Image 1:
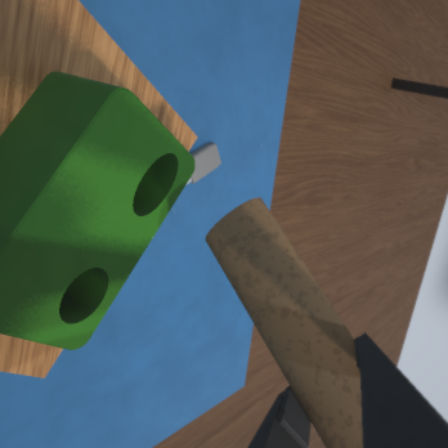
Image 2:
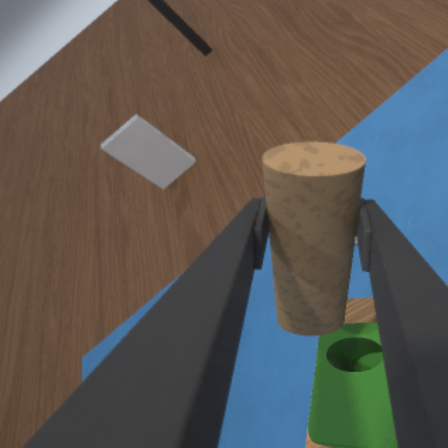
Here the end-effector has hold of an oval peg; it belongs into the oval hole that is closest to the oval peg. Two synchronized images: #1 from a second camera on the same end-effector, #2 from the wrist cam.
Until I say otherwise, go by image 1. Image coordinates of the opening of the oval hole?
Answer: [156, 184]
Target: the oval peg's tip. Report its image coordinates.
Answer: [233, 220]
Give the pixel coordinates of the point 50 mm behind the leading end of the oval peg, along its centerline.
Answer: [296, 321]
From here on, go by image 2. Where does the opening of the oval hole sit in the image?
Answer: [354, 354]
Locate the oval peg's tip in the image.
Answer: [310, 320]
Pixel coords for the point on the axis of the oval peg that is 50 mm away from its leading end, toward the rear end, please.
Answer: [312, 260]
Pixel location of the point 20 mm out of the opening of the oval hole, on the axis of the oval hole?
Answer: [333, 343]
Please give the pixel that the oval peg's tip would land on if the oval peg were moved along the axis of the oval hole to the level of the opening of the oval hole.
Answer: [358, 347]
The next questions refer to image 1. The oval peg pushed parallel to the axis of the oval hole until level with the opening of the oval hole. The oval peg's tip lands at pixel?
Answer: [158, 192]
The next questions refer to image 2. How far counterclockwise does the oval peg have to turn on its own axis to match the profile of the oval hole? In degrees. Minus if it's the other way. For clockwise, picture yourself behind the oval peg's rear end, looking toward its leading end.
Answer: -10
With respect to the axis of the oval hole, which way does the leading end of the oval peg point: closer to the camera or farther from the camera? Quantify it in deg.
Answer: Farther, 26 degrees
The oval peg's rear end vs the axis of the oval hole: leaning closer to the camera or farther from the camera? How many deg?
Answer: Closer, 26 degrees
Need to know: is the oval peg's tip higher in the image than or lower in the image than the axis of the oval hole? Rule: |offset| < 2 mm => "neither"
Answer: Higher
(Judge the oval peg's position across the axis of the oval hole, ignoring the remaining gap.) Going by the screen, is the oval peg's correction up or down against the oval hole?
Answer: The correction is down on the screen.
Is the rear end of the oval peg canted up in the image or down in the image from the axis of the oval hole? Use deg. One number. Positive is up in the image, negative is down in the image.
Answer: +20
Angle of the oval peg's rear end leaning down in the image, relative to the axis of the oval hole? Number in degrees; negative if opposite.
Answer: -20
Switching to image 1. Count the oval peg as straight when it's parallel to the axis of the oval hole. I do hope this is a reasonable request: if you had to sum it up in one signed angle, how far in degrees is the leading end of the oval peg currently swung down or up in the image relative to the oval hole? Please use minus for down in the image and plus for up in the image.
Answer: +33°
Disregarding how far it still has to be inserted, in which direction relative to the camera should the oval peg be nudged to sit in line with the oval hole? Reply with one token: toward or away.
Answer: toward
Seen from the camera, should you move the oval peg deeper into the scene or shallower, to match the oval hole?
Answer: Shallower
